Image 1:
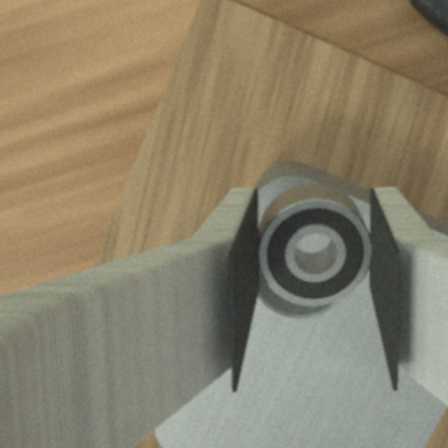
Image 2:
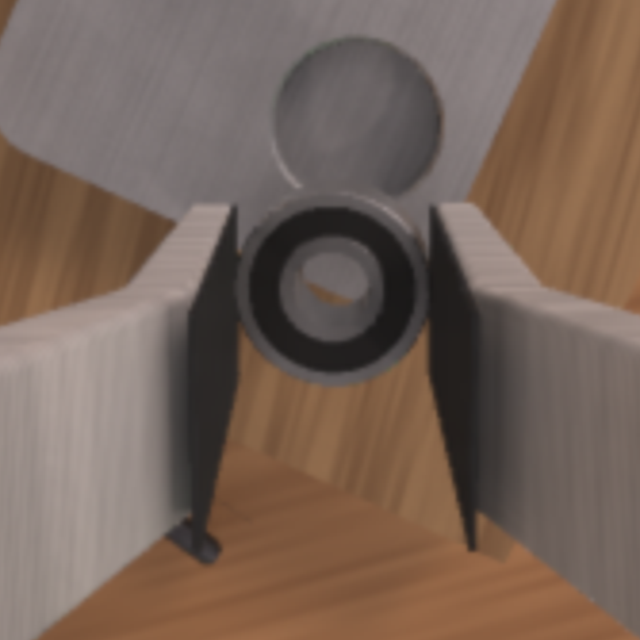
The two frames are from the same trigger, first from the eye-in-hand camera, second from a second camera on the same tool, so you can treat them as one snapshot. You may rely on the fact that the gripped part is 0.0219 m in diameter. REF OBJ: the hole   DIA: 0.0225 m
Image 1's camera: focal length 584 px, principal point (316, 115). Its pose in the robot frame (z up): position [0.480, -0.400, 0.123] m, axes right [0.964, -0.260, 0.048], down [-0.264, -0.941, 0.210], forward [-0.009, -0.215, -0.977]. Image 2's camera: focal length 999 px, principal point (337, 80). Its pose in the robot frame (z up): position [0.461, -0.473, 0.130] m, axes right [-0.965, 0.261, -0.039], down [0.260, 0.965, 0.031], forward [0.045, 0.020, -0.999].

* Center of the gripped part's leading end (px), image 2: (338, 270)
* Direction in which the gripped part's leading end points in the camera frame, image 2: [0.08, -0.04, 1.00]
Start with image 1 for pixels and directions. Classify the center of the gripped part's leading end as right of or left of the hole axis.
Right
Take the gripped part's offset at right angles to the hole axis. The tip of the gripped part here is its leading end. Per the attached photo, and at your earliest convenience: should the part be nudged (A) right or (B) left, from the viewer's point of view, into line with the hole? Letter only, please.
B
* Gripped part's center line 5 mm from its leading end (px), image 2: (334, 280)
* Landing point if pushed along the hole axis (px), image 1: (309, 207)
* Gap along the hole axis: 15 mm
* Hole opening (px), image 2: (356, 124)
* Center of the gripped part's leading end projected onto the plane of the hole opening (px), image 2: (342, 246)
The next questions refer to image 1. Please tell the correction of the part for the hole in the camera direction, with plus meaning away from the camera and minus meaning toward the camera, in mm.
+16 mm
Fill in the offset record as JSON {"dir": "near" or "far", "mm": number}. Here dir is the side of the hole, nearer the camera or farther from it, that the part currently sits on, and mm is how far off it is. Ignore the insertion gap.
{"dir": "near", "mm": 16}
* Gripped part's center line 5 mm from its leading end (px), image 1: (313, 244)
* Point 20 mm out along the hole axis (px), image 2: (352, 138)
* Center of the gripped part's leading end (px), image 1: (311, 234)
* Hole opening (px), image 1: (301, 273)
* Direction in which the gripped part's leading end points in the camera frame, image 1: [-0.09, -0.20, 0.98]
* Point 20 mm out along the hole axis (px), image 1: (303, 320)
